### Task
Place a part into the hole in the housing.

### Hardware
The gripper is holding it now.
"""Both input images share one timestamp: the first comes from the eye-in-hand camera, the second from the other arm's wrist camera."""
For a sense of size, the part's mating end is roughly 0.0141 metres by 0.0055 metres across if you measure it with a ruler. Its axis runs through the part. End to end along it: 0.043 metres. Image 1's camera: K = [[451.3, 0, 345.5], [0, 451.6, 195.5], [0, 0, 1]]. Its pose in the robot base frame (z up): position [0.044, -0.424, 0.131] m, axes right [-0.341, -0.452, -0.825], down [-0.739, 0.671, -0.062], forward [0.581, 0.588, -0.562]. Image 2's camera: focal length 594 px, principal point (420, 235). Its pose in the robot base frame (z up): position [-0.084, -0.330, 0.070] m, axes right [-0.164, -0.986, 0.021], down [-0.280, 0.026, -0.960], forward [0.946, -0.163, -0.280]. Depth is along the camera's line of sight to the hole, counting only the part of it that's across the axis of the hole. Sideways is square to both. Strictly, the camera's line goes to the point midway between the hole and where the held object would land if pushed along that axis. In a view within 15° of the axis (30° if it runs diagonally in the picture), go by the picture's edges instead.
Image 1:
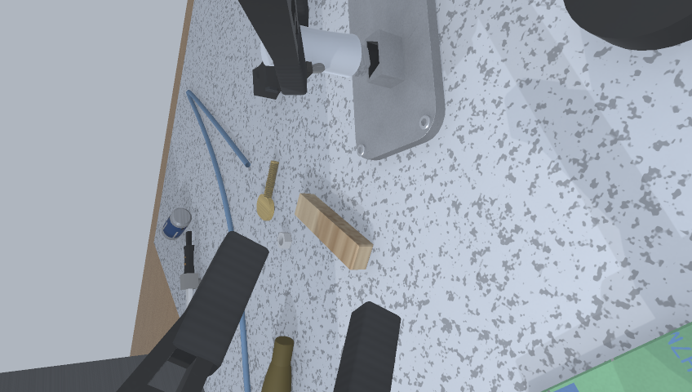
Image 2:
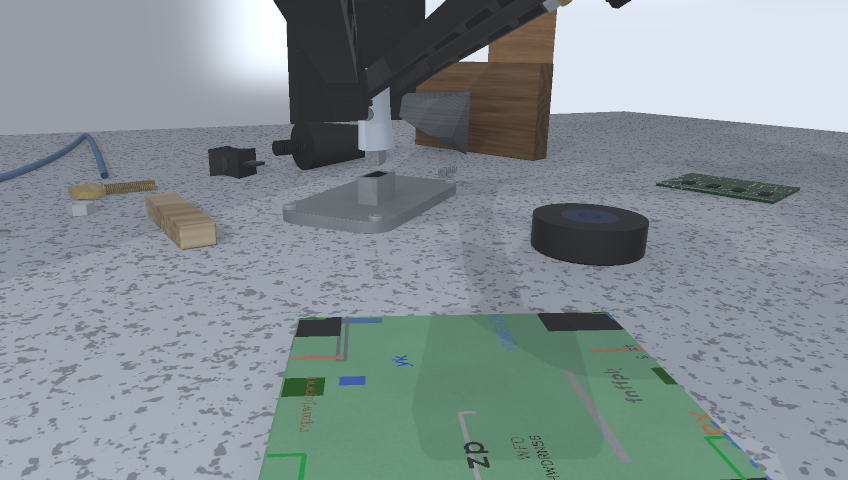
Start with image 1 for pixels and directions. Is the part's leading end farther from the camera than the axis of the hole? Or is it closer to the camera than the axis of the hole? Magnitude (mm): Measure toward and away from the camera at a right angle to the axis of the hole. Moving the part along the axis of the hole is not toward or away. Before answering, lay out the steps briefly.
Image 1: tip at (366, 58), hole at (373, 56)
Image 2: tip at (377, 164), hole at (376, 174)
Let g be the gap along the axis, d the offset away from image 1's camera, and s the offset downward in image 1
s ≈ 1.8 mm
In image 1 it looks 2.4 mm out along the axis: 0.82 g + 0.57 d = 2.4
In image 2 it looks 4.8 mm out along the axis: 0.98 g + 0.16 d - 0.09 s = 4.8
Solving: g = 5.7 mm, d = -4.0 mm
Final answer: 4.0 mm closer
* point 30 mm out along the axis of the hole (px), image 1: (311, 37)
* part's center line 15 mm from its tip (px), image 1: (335, 53)
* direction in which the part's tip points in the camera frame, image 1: [0.84, -0.02, 0.54]
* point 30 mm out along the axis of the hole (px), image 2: (376, 110)
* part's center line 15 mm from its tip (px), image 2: (375, 131)
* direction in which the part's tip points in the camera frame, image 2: [0.05, 0.94, 0.33]
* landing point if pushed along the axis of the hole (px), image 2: (377, 176)
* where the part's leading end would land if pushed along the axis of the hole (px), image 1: (377, 62)
